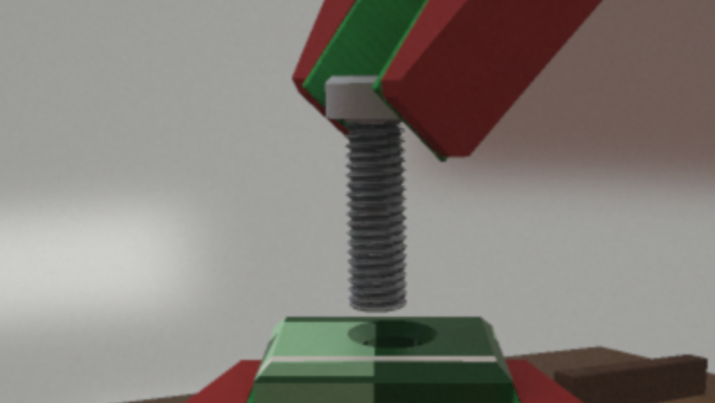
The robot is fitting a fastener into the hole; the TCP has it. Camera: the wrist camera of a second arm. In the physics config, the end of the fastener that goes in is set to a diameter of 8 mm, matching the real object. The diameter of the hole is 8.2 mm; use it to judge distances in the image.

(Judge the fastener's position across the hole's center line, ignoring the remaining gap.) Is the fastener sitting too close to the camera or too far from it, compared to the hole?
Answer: Too far
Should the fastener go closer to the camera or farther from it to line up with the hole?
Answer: Closer
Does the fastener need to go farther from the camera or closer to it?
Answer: Closer to the camera, by 3.4 mm.
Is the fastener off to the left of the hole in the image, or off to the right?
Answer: It's off to the left.
